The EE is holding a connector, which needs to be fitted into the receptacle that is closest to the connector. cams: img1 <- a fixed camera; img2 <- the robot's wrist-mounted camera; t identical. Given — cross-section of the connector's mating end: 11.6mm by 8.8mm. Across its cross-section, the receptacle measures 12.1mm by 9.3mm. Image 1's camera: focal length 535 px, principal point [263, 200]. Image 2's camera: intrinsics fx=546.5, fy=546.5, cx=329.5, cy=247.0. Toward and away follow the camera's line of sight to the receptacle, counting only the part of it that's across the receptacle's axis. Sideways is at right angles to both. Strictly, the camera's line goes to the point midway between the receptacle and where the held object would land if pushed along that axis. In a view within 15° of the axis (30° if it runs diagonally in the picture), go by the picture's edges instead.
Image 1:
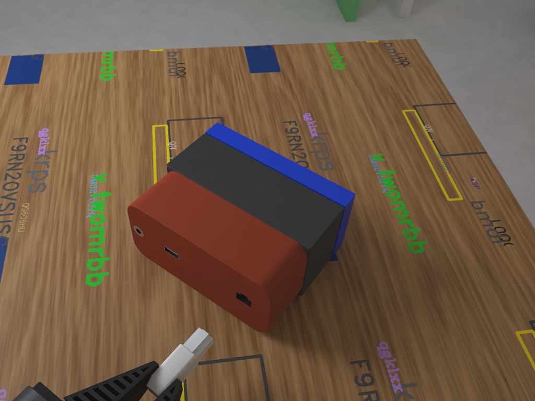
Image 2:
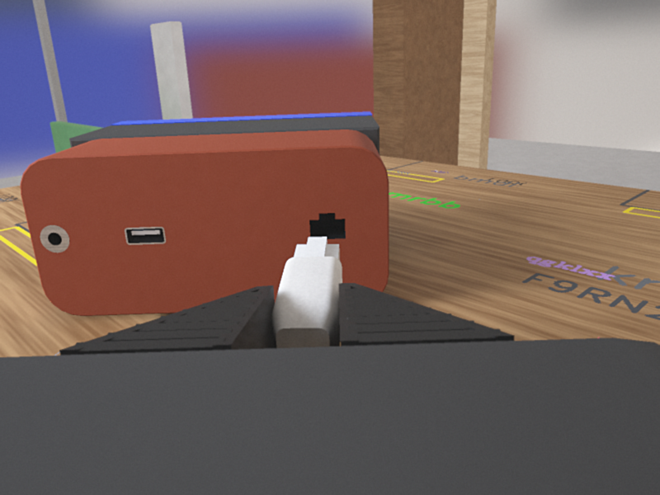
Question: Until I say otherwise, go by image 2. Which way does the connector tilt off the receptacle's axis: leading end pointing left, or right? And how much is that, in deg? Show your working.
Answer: Leading end at [318, 254]
30 mm back along its center line: [309, 311]
If it were straight, that would be at [315, 300]
The difference has a component of 5.6 px left
At about 4.42 px/mm, that's 5.6 / 4.42 = 1.3 mm
Its tail end leans asin(1.3 / 30) = 2° that way, so its leading end points right
=> right, 2°
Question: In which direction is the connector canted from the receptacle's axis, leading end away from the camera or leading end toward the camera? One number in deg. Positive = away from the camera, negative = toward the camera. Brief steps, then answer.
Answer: If it were straight, the connector would be seen about 20° from end-on
It's seen about 26° from end-on
Its tail end leans 26 - 20 = 6° away from the camera, so its leading end points toward the camera
=> -6
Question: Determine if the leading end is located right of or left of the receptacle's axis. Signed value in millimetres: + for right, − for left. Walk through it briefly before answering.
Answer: Leading end at [318, 254], receptacle at [327, 229]
Gap along the axis ≈ 35.4 mm
Pushed straight in, it lands at [320, 219]
Its miss has a component of 7.1 px left
Scale that way ≈ 2.95 px/mm
Offset = 7.1 / 2.95 = 2.4 mm
=> -2.4
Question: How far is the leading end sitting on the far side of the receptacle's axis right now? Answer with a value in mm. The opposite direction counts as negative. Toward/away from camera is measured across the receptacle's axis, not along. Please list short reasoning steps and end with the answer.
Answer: Image 2: leading end at [318, 254], receptacle at [327, 229]
Image 1: leading end at [206, 334], receptacle at [243, 299]
Let g be the gap along the axis, d the offset away from image 2's camera, and s the offset to the right in image 2
s ≈ -2.4 mm
In image 2 it looks 7.1 mm out along the axis: 0.3 g + 0.95 d + 0.02 s = 7.1
In image 1 it looks 30.8 mm out along the axis: 0.9 g + 0.42 d - 0.1 s = 30.8
Solving: g = 35.7 mm, d = -3.8 mm
=> -3.8
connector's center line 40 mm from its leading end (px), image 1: [160, 386]
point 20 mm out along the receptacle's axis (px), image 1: [224, 321]
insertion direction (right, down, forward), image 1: [0.58, -0.59, 0.57]
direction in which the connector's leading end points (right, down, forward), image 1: [0.62, -0.62, 0.48]
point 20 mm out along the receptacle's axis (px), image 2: [327, 248]
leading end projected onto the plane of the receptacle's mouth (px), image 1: [241, 295]
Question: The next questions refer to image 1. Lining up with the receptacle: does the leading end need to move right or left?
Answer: right
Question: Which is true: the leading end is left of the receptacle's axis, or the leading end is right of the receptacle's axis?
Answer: left
